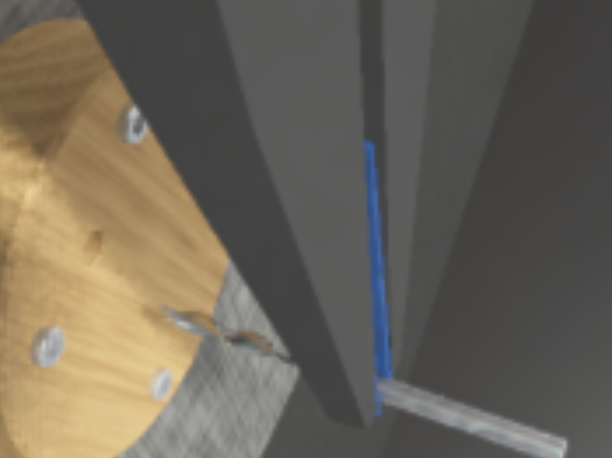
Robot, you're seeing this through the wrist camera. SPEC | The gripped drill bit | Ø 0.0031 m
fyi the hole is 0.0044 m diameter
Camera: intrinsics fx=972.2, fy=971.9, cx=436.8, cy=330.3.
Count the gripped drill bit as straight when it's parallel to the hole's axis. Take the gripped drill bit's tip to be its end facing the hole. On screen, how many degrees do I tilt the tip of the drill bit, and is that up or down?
2°, down

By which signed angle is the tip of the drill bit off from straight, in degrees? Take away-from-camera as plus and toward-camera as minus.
+2°

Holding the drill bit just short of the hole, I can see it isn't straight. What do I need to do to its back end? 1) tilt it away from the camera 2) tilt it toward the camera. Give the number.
1

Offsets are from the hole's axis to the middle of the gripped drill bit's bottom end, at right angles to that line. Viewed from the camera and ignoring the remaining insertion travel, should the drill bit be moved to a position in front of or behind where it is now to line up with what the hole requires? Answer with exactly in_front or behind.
in_front

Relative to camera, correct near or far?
Near

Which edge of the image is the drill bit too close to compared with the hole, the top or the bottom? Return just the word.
bottom

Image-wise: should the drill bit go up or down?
Up

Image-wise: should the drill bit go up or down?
Up
